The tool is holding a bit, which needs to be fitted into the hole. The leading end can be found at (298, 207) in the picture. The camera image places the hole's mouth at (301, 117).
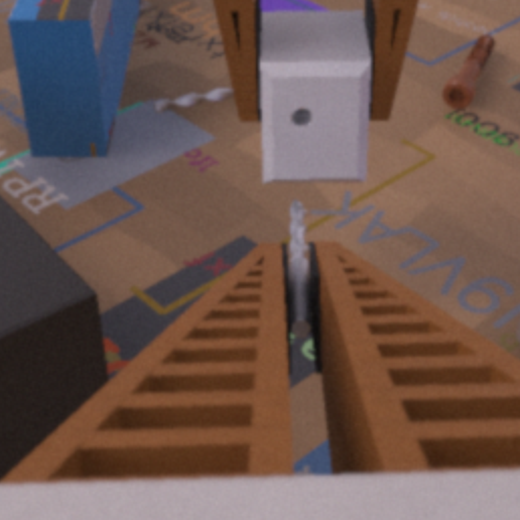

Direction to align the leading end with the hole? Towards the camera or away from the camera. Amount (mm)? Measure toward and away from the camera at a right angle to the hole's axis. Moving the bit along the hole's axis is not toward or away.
towards, 20.2 mm
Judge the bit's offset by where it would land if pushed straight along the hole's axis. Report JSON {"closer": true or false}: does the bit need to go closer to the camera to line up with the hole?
{"closer": true}
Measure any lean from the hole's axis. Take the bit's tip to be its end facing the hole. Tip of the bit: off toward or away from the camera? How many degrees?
Away, 11°
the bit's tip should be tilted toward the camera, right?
yes
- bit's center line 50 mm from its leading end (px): (300, 315)
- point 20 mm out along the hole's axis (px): (303, 168)
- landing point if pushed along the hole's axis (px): (298, 203)
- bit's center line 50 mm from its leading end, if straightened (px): (303, 362)
